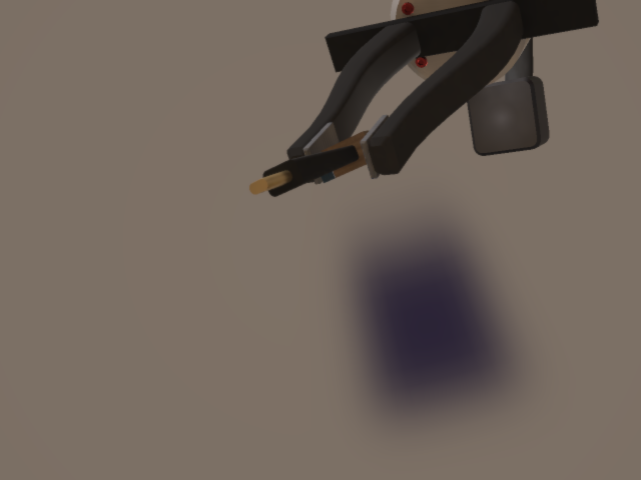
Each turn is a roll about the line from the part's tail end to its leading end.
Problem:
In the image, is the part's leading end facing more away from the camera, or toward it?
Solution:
Toward
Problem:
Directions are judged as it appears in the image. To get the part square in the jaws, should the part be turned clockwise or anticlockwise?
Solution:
Clockwise
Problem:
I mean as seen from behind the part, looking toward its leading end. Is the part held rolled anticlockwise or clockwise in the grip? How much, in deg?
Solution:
Clockwise, 16°
